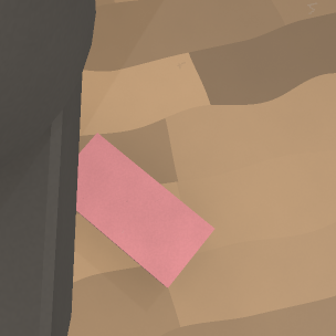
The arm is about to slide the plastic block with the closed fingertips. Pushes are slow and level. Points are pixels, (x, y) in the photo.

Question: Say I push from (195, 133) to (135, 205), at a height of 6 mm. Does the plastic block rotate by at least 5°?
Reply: No.
